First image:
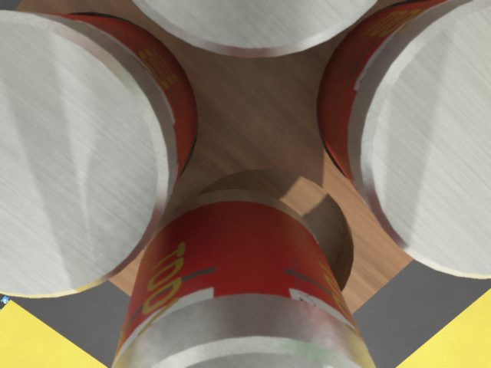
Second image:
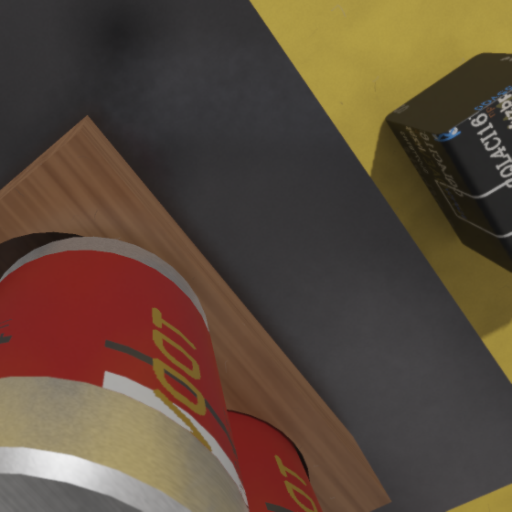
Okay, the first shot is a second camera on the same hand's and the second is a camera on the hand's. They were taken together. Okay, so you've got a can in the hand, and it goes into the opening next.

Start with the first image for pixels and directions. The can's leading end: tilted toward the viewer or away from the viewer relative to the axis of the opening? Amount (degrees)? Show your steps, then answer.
Leading end at (232, 271)
30 mm back along its center line: (236, 321)
If it were straight, that would be at (230, 318)
The difference has a component of 3.1 px away from the viewer
At about 2.83 px/mm, that's 3.1 / 2.83 = 1.1 mm
Its back end leans asin(1.1 / 30) = 2° that way, so its leading end points toward the viewer
So: 2° toward

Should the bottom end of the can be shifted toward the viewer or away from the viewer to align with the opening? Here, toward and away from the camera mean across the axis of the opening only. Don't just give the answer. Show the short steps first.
The first image: leading end at (232, 271), opening at (262, 256)
The second image: leading end at (94, 339), opening at (56, 336)
Let g be the gap along the axis, d the offset away from the first image's camera, and s the offset to the right in the first image
s ≈ -11.2 mm
In the first image it looks 4.3 mm out along the axis: 0.45 g + 0.89 d + 0.06 s = 4.3
In the second image it looks -1.2 mm out along the axis: 0.55 g - 0.83 d + 0.07 s = -1.2
Solving: g = 4.4 mm, d = 3.4 mm
So: Toward

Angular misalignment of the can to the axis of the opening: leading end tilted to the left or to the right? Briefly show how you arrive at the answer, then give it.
Leading end at (232, 271)
30 mm back along its center line: (236, 321)
If it were straight, that would be at (230, 318)
The difference has a component of 6.4 px to the right
At about 3.27 px/mm, that's 6.4 / 3.27 = 2.0 mm
Its back end leans asin(2.0 / 30) = 4° that way, so its leading end points to the left
So: Left

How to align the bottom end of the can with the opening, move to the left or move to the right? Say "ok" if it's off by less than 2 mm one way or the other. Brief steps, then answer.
Leading end at (232, 271), opening at (262, 256)
Gap along the axis ≈ 4.4 mm
Pushed straight in, it lands at (232, 265)
Its miss has a component of 30.1 px to the left
Scale that way ≈ 2.69 px/mm
Offset = 30.1 / 2.69 = 11.2 mm
So: Right
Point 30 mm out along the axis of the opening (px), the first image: (265, 300)
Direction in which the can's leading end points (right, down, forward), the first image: [-0.08, -0.34, 0.94]
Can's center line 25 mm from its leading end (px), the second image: (83, 392)
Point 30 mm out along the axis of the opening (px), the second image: (43, 402)
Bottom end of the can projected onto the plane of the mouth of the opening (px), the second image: (94, 331)

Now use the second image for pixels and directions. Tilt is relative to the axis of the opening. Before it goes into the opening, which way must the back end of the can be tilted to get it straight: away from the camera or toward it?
The back end must be tilted 2° away from the camera.

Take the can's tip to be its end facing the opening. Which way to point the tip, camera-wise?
Toward the camera.
